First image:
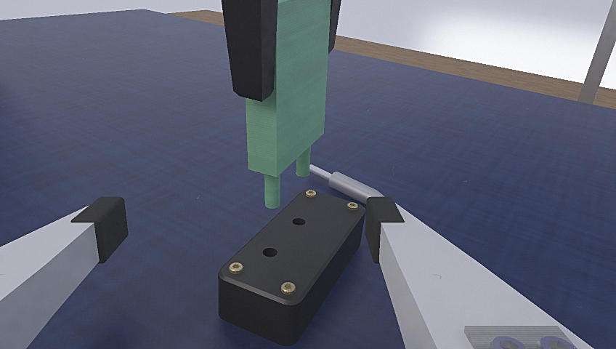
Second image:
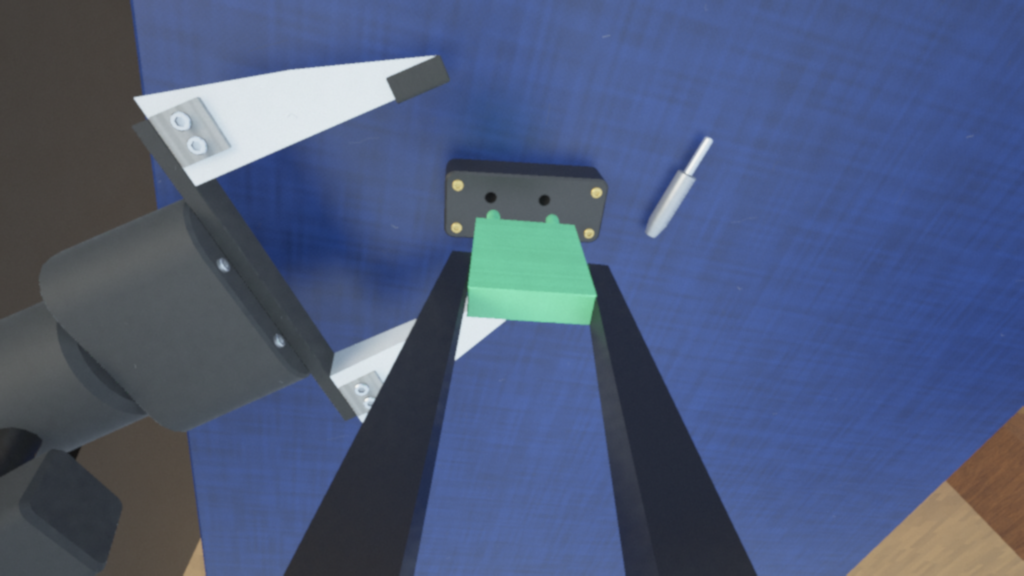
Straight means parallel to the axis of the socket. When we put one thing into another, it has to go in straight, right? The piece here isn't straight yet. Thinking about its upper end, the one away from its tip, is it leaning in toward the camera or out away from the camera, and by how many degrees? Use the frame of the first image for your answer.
In toward the camera, 3 degrees.

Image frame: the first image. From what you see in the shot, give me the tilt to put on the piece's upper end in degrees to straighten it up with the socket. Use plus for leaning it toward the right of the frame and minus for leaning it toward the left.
3°

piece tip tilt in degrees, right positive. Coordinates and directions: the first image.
3
